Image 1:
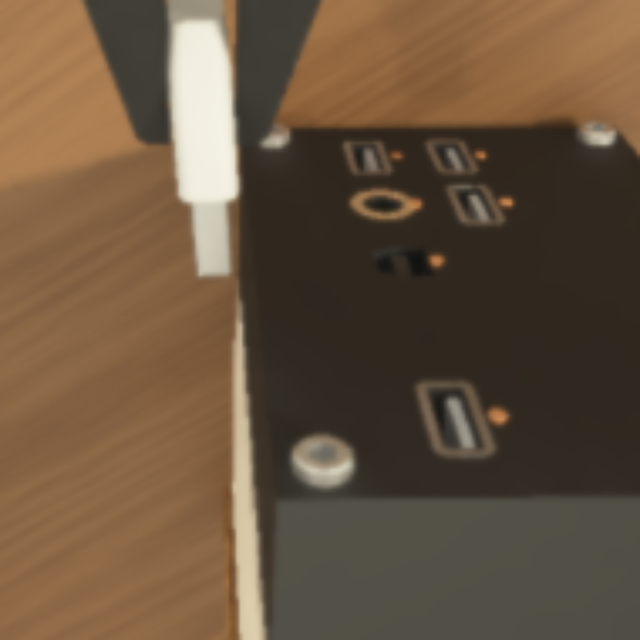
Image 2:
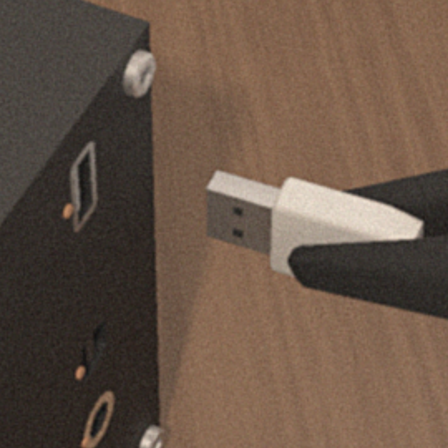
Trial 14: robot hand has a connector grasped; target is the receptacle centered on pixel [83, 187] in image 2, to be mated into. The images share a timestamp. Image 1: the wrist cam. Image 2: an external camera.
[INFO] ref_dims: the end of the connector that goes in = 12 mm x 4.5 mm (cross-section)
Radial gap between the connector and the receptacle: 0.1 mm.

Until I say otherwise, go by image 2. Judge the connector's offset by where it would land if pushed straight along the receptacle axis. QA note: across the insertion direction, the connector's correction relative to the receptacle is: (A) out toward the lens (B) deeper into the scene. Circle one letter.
A
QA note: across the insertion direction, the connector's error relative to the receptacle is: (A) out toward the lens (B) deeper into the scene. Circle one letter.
B
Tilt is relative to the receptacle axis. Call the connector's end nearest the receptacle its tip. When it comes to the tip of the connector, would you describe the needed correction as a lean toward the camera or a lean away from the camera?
Away
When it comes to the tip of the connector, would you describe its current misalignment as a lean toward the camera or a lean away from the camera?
Toward
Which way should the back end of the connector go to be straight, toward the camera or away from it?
Toward the camera, by 2°.
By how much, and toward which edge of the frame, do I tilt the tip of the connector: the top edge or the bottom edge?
3° toward the top edge
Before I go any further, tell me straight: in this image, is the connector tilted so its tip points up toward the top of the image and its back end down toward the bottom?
No
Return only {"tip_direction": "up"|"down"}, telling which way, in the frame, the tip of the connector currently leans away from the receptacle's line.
{"tip_direction": "down"}
